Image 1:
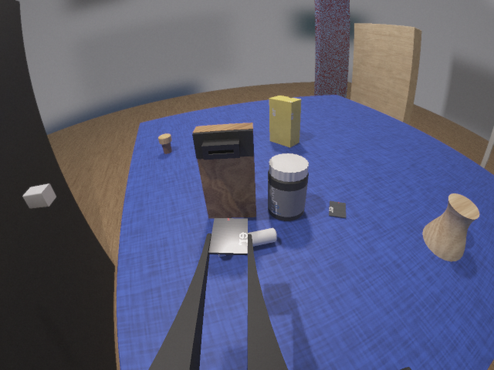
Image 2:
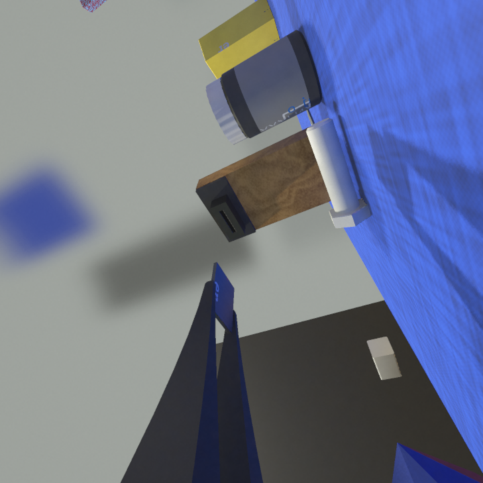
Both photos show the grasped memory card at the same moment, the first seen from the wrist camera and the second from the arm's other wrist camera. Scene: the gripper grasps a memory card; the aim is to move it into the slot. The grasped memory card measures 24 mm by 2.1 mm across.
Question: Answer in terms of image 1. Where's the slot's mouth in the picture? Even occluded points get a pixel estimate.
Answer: (220, 152)

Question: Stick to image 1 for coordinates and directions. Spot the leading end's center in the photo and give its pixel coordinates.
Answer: (231, 219)

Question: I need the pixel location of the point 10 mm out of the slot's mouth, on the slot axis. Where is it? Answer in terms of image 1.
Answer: (219, 156)

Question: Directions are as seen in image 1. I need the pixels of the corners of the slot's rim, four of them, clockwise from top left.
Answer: (208, 151), (233, 149), (233, 152), (208, 154)

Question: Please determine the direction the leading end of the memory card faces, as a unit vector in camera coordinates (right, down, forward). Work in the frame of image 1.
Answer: [0.02, -0.58, 0.81]

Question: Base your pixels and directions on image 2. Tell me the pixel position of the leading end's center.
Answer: (224, 275)

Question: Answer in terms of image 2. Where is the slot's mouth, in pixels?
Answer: (228, 221)

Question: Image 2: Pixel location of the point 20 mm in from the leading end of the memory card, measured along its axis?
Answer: (221, 302)

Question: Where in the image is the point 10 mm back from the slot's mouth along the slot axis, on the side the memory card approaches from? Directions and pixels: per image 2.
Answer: (227, 228)

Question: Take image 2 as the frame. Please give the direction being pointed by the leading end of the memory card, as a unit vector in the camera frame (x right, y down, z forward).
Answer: [0.03, -0.62, 0.79]

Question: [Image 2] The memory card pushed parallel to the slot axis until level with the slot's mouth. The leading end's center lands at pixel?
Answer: (232, 204)

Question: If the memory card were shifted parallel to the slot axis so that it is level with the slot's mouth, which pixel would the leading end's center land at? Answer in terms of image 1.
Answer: (235, 162)

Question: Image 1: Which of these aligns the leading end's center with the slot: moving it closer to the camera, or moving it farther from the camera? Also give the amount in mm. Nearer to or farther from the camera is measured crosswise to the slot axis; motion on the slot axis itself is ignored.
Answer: 8.7 mm closer

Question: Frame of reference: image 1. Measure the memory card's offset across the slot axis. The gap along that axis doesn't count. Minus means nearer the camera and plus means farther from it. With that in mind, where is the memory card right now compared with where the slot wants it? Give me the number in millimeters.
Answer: +8.7 mm

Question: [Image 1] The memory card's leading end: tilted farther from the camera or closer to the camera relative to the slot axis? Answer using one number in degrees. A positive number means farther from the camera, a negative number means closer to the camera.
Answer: 0
